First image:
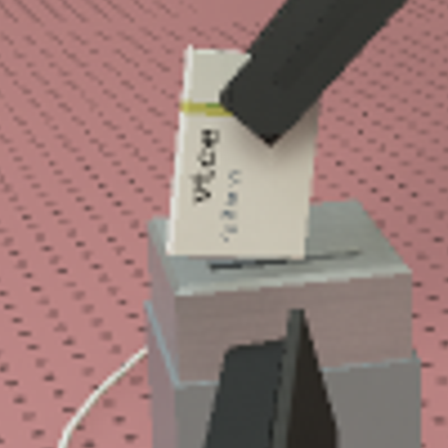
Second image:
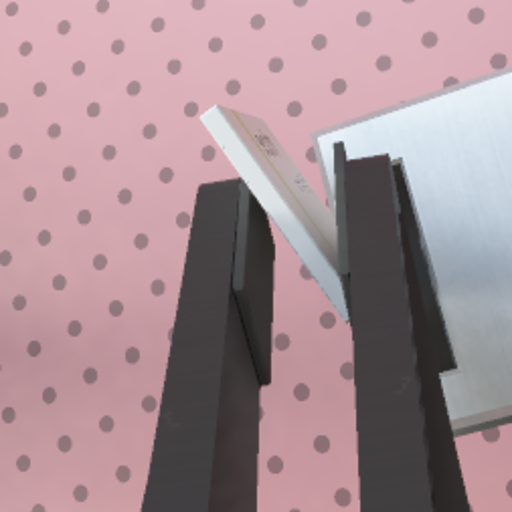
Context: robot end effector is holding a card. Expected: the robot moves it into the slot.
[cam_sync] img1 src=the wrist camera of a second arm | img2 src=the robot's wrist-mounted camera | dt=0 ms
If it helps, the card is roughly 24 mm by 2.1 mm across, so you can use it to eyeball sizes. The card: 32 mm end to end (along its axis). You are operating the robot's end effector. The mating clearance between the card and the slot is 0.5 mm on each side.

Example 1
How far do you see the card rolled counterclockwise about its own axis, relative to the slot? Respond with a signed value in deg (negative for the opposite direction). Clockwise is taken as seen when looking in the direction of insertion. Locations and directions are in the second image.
19
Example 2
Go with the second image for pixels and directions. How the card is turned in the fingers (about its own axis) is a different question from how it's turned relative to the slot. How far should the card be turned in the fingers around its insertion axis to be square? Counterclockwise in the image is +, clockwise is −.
-27°
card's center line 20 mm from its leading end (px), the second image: (294, 209)
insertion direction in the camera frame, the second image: [0.34, 0.21, 0.92]
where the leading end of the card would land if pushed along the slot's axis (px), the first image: (236, 283)
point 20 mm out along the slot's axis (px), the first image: (283, 142)
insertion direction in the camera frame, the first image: [0.00, 0.95, 0.30]
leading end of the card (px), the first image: (235, 256)
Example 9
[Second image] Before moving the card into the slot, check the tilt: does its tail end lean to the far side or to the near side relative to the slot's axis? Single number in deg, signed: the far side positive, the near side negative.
-15
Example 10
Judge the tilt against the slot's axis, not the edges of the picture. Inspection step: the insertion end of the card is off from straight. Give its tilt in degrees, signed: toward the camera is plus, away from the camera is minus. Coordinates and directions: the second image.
-15°
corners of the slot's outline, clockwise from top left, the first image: (209, 262), (358, 247), (363, 254), (212, 269)
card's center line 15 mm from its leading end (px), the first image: (245, 162)
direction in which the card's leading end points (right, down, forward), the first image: [-0.12, 0.99, 0.06]
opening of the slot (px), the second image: (414, 266)
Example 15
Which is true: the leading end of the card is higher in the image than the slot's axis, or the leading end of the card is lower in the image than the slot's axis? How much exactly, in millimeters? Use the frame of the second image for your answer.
higher, 4 mm
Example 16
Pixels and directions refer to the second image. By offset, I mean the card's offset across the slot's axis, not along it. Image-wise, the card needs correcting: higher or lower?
Lower
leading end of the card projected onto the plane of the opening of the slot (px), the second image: (326, 208)
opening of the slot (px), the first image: (286, 258)
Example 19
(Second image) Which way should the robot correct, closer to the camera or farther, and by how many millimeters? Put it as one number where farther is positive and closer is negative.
-12 mm
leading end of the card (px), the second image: (313, 205)
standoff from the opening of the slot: 5 mm
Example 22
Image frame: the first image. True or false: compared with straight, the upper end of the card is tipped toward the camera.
False
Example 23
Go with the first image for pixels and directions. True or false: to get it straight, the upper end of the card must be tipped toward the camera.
True
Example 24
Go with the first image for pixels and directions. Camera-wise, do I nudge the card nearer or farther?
farther
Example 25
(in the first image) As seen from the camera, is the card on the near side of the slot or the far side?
near
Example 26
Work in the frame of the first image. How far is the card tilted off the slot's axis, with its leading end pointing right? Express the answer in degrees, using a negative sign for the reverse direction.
-8
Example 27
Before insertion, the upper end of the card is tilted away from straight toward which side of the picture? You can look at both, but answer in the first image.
Right
